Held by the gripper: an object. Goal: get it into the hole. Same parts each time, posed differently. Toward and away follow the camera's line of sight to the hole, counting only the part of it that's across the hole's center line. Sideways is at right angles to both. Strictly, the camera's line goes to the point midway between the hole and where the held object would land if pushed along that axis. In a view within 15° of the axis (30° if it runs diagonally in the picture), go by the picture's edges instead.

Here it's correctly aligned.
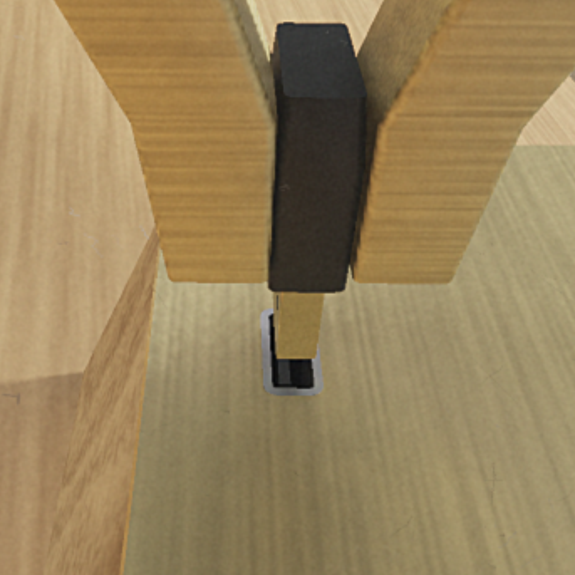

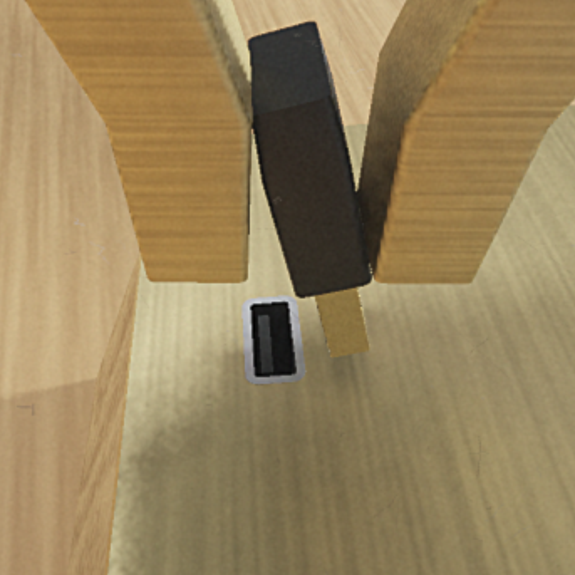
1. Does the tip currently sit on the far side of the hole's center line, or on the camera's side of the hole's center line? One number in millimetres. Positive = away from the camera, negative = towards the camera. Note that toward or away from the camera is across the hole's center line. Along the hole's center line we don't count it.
0.0
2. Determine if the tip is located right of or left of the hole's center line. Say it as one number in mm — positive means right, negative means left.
+8.7
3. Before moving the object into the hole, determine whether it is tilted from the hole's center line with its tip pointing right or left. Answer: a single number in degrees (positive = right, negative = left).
+10.4
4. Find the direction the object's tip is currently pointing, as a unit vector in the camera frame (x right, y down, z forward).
[0.27, 0.67, 0.69]
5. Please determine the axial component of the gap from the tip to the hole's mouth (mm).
3.2

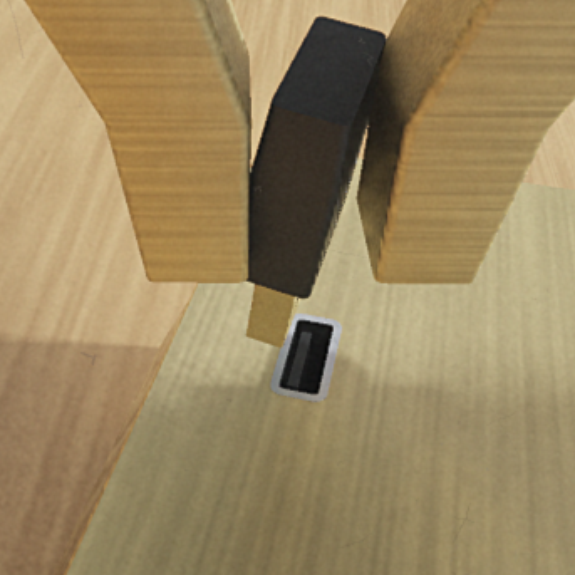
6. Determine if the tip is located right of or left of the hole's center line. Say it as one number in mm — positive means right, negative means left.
-4.1
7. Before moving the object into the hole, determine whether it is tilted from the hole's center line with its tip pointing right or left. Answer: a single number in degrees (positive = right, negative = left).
-5.7
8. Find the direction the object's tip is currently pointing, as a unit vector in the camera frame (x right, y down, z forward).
[-0.09, 0.60, 0.80]
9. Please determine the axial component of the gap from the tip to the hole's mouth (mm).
8.2

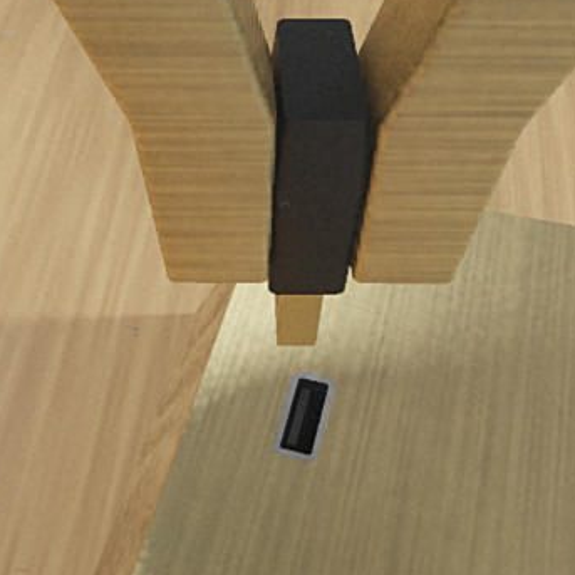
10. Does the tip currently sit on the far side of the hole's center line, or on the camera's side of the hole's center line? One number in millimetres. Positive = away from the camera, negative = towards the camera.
+0.5
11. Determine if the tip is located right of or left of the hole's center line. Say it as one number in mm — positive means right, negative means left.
-2.1
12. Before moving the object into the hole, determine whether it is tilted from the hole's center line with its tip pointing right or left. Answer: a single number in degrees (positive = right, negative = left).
-3.1
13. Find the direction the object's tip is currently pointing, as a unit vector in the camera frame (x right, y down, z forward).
[0.00, 0.60, 0.80]
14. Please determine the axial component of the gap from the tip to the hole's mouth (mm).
29.5

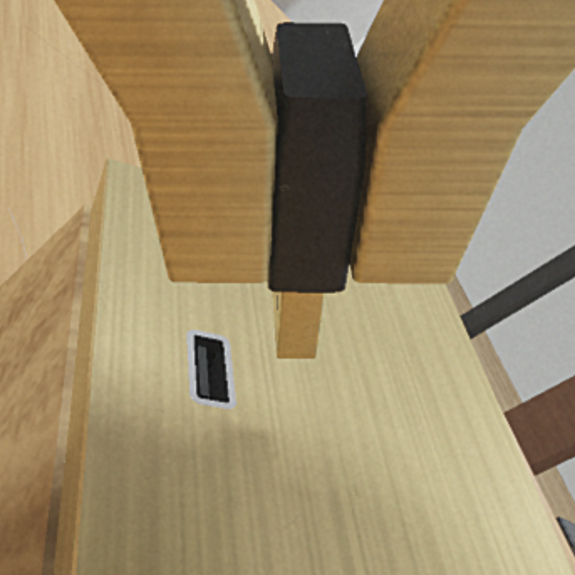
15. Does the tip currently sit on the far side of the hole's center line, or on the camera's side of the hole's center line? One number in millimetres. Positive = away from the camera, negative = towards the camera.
-8.8
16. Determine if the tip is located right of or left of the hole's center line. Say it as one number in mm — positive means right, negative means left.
+6.4
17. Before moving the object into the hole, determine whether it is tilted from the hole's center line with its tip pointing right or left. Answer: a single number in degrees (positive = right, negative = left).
+18.8
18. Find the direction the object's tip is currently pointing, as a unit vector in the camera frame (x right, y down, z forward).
[-0.01, 0.71, 0.71]
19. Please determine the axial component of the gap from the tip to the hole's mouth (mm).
21.6

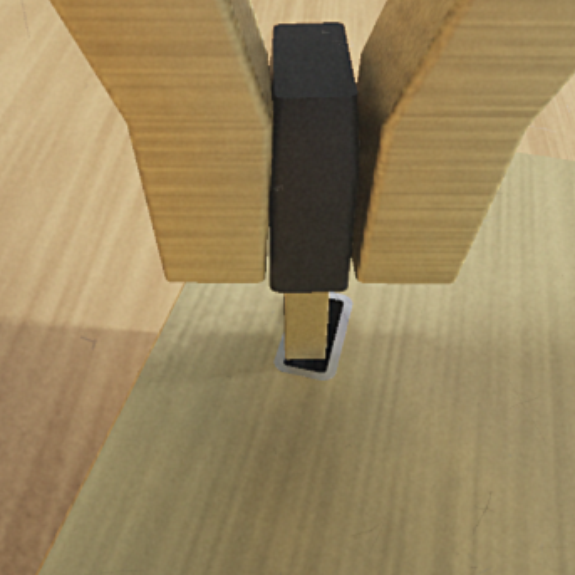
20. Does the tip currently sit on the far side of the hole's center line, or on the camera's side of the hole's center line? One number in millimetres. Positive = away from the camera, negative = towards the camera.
+0.5
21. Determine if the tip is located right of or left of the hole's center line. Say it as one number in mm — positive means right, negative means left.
-1.5
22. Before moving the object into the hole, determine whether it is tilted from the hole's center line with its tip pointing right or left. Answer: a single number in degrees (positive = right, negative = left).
+3.0
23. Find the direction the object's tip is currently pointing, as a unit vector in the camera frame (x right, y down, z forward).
[0.04, 0.71, 0.70]
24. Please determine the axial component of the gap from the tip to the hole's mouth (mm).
0.7

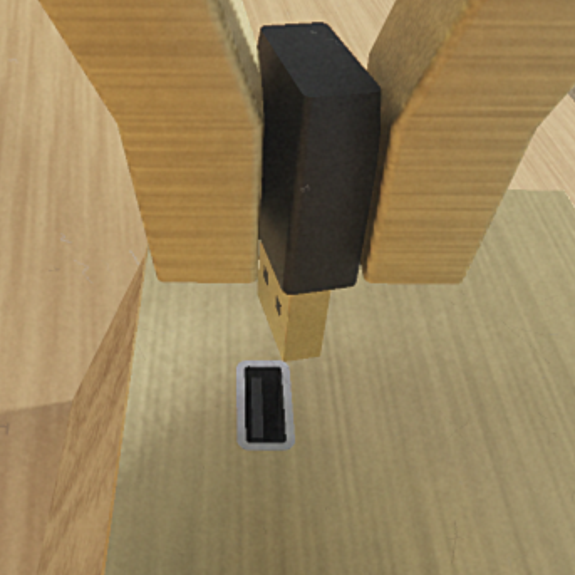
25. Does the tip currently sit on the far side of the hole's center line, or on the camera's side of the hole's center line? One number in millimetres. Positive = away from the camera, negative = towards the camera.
+2.7
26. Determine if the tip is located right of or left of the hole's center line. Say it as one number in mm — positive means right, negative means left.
+2.0
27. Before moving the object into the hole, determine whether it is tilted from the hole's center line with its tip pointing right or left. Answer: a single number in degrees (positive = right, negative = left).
-0.7
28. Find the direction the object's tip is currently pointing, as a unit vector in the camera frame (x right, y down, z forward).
[-0.03, 0.72, 0.70]
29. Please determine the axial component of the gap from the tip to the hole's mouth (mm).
11.6

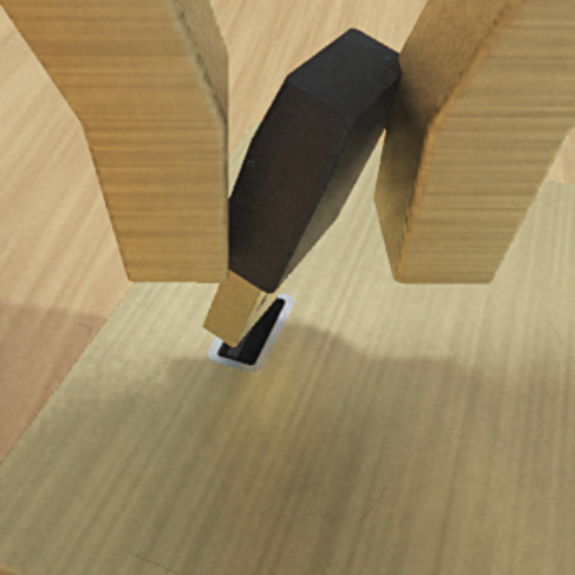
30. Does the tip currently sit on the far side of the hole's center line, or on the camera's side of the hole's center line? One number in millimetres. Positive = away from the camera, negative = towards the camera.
-1.9
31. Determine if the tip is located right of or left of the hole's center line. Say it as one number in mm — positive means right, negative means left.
-1.3
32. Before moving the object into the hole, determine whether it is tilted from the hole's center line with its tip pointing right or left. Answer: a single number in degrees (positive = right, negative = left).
-16.2
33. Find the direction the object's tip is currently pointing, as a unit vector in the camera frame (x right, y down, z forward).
[-0.29, 0.62, 0.73]
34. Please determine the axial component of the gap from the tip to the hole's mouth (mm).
4.7
